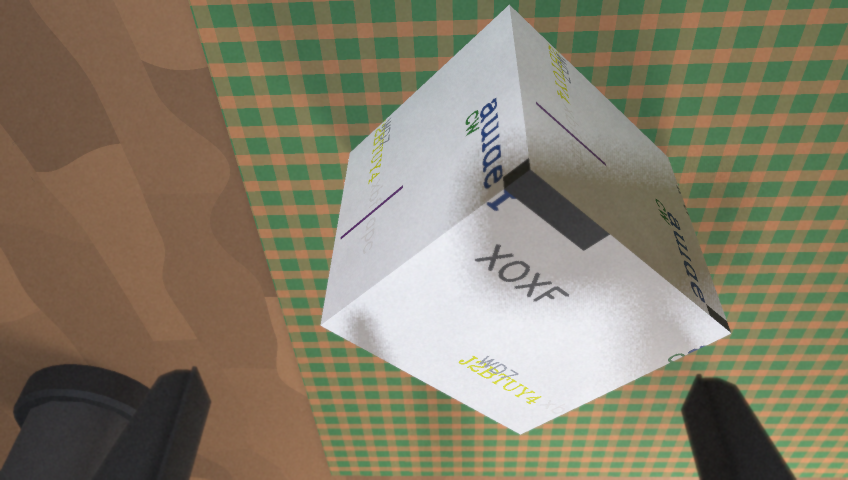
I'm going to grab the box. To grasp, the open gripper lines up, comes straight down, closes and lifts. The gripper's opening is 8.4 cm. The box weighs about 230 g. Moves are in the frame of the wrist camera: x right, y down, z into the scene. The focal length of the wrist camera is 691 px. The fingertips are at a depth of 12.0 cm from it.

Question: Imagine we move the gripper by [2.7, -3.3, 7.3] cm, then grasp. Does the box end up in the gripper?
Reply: No.

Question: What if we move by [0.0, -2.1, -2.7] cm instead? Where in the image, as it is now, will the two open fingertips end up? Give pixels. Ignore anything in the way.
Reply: [141, 274] and [766, 281]

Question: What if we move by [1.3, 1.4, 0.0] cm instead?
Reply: [279, 461] and [765, 471]

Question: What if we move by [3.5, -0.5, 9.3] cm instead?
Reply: [414, 305] and [688, 309]

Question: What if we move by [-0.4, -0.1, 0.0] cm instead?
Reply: [181, 378] and [664, 386]
